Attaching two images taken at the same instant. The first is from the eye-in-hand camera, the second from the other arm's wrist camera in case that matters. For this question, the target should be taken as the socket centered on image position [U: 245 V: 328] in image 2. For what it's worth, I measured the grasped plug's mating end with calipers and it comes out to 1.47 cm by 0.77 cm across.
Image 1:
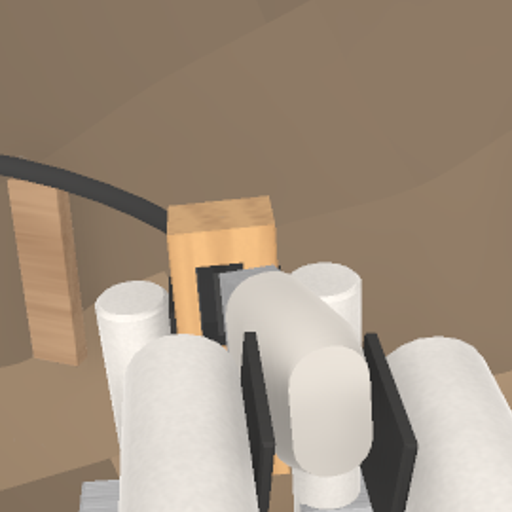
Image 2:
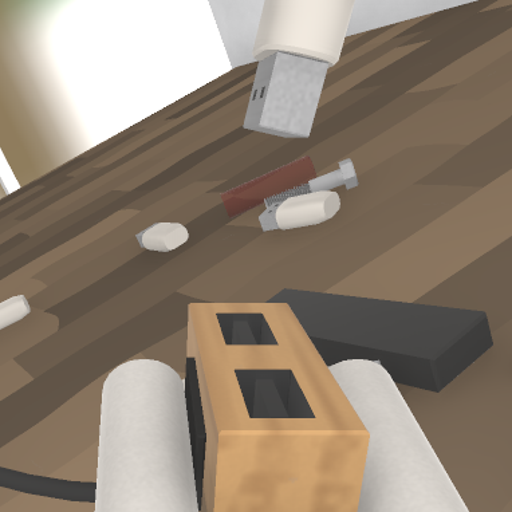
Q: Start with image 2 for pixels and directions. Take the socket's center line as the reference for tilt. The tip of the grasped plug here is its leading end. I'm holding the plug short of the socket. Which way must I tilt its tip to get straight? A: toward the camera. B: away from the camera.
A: B
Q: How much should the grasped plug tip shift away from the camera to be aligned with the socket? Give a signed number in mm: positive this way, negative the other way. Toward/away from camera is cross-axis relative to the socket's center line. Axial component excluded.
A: -10.9
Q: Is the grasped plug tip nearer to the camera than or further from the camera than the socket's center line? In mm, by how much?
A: further, 10.9 mm
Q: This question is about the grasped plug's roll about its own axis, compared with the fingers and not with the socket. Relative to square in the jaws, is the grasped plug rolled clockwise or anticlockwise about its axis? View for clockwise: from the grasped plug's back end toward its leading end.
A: anticlockwise
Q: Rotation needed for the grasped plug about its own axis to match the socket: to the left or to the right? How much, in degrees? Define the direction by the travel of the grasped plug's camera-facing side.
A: 0°
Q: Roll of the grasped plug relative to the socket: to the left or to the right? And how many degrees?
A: 0°
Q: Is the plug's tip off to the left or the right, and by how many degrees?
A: The left, 10°
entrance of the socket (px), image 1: (222, 306)
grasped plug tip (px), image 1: (250, 318)
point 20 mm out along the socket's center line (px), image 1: (226, 357)
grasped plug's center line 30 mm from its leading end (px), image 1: (315, 394)
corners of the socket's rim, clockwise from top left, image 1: (195, 267), (243, 262), (249, 343), (203, 347)
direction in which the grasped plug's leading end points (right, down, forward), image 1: [-0.14, -0.36, 0.92]
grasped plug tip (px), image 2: (273, 132)
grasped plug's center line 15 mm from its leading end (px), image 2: (300, 29)
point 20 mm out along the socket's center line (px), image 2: (254, 203)
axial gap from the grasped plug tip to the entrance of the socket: 29.2 mm
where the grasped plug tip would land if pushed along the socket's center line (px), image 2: (259, 308)
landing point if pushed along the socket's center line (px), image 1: (241, 246)
